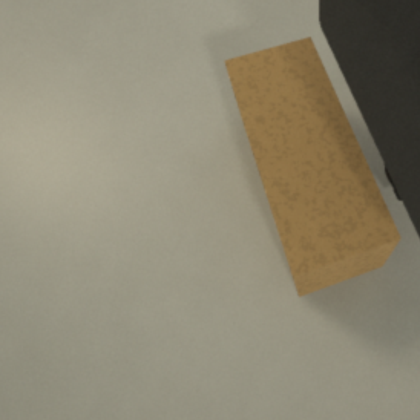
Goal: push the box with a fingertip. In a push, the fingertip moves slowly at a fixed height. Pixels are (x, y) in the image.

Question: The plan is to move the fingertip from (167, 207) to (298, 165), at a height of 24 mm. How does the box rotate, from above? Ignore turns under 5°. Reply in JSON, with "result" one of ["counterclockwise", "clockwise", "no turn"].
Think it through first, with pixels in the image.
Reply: In the image, it goes mostly right.
The center of mass is at (304, 165).
The push's line passes through the center of mass.
Pushing right, through the center of mass, slides it with almost no turn.
Answer: {"result": "no turn"}
